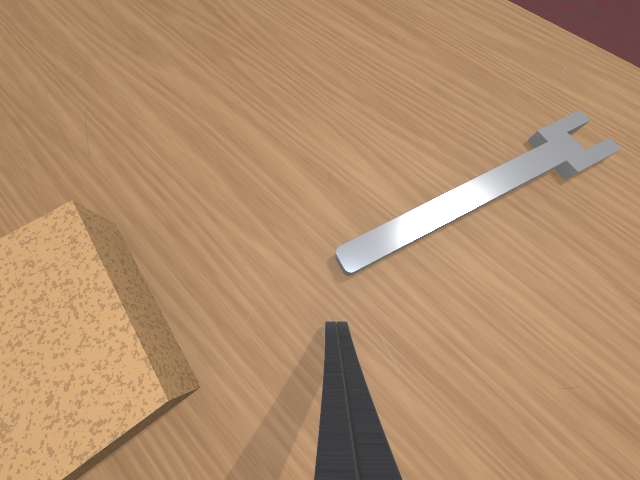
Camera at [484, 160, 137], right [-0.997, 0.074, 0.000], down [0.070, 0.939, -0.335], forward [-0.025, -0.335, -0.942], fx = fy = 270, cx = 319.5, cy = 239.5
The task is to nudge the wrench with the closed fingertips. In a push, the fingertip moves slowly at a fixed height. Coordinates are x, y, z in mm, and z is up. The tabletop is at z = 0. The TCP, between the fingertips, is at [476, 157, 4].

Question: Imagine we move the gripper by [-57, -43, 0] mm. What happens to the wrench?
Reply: It slides along with almost no turn.

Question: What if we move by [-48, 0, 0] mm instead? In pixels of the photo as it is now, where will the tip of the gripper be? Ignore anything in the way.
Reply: [437, 319]
